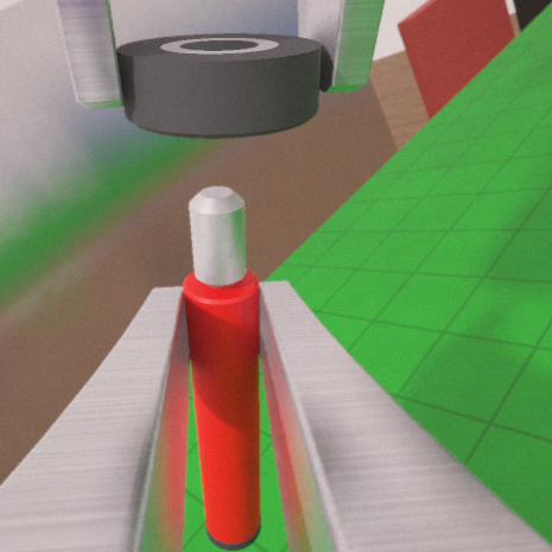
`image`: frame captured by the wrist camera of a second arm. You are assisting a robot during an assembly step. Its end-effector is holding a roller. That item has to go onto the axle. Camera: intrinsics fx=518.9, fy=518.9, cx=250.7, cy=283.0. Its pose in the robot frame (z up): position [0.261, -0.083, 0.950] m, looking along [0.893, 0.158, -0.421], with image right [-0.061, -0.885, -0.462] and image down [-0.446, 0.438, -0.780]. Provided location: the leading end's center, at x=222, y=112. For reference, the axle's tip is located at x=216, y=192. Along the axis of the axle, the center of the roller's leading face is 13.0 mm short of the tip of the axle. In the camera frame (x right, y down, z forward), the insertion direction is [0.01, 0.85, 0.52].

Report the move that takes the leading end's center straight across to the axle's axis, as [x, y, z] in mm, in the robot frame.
[-2.3, 1.6, 0.6]
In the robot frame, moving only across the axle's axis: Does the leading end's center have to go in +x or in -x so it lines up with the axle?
-x
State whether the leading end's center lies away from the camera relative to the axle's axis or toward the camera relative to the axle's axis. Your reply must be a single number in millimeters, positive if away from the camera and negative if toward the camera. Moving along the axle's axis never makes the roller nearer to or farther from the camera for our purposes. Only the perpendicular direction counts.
2.3
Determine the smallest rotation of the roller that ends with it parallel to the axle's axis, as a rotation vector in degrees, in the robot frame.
[0, 0, 0]
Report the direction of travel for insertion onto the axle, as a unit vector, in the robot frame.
[0.09, 0.44, -0.89]
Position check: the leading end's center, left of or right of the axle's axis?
Right
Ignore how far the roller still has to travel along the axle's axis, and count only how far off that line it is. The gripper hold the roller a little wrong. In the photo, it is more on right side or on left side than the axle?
Right side
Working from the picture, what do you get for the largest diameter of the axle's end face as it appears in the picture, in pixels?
33 px
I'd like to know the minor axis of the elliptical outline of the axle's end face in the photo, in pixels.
12 px
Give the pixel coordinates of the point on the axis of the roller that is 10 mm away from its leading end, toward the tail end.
x=219, y=46
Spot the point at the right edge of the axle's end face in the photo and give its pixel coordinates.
x=232, y=191
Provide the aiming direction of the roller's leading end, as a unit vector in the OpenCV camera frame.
[0.01, 0.85, 0.52]
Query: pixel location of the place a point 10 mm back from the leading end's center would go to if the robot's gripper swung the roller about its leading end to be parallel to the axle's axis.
x=219, y=46
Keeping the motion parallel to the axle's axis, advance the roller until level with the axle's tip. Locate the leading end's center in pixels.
x=225, y=187
